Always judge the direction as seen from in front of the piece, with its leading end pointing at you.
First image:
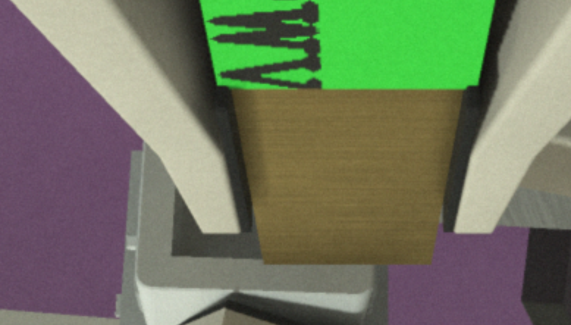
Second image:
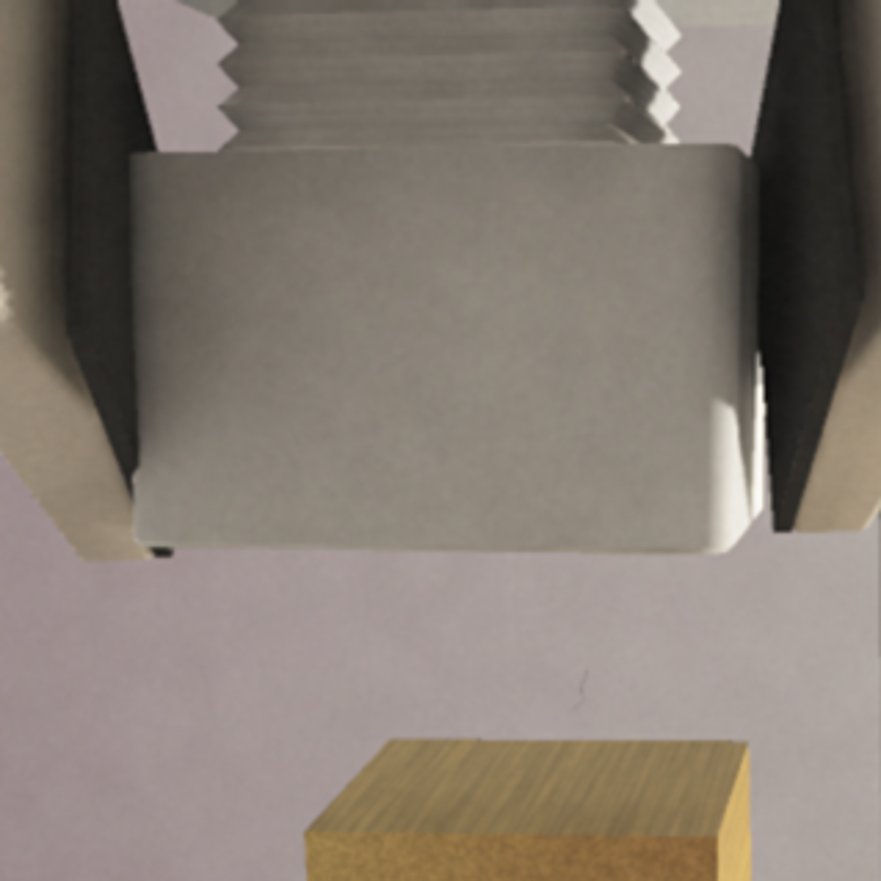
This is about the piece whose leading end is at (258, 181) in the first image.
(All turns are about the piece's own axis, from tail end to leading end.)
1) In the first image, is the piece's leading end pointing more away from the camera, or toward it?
toward

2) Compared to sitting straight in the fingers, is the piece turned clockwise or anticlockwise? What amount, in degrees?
anticlockwise, 10°
